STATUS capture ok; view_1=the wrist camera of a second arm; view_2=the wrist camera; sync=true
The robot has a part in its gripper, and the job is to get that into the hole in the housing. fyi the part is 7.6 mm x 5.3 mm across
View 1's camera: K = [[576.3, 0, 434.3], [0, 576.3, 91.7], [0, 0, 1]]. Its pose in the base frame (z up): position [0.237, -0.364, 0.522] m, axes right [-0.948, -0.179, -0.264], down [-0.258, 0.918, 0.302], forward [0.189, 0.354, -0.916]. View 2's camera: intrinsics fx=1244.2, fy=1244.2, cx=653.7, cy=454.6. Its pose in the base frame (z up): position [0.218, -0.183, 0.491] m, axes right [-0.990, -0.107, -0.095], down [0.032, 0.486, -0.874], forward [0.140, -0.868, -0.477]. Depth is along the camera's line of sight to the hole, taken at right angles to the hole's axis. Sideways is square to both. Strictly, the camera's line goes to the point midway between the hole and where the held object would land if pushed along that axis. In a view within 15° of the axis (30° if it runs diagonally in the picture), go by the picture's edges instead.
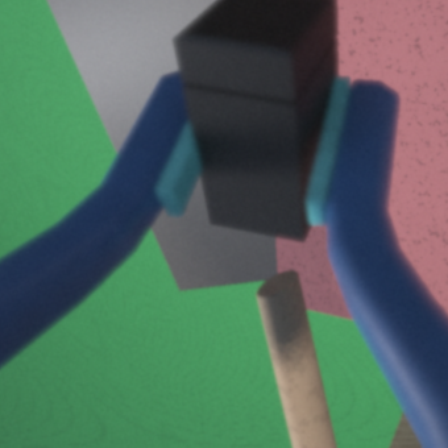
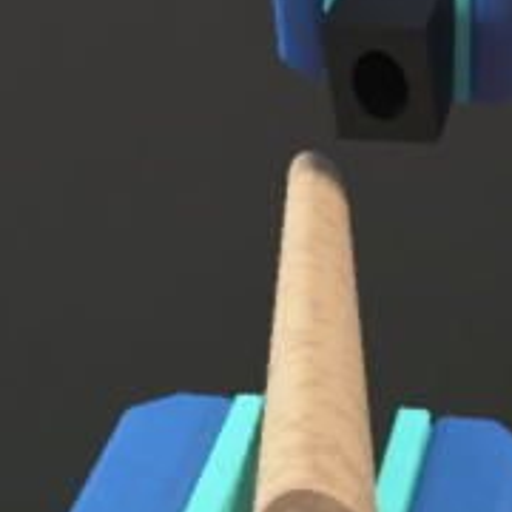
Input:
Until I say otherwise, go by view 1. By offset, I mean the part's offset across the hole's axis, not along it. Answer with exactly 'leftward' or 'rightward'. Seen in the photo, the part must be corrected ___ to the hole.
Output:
rightward
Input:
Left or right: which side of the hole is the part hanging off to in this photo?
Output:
left
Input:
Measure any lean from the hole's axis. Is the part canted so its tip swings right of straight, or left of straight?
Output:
Left
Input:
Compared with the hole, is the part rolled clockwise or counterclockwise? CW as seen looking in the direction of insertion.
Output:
Counterclockwise
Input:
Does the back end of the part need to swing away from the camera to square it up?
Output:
Yes
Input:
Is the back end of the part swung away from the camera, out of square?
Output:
No
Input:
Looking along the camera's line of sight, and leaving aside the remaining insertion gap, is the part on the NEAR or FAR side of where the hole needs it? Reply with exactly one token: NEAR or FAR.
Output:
FAR
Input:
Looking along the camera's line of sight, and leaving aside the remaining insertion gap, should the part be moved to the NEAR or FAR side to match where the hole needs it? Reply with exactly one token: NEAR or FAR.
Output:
NEAR
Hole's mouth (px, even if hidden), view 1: (279, 192)
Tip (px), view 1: (277, 283)
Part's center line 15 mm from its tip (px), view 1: (297, 369)
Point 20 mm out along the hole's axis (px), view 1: (289, 289)
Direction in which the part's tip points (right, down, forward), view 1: [-0.15, -0.97, -0.21]
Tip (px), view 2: (318, 188)
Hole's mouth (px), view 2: (380, 86)
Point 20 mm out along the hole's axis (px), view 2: (338, 180)
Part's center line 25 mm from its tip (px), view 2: (318, 248)
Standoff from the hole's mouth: 20.3 mm
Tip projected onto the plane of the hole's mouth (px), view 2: (362, 92)
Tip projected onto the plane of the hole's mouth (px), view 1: (266, 185)
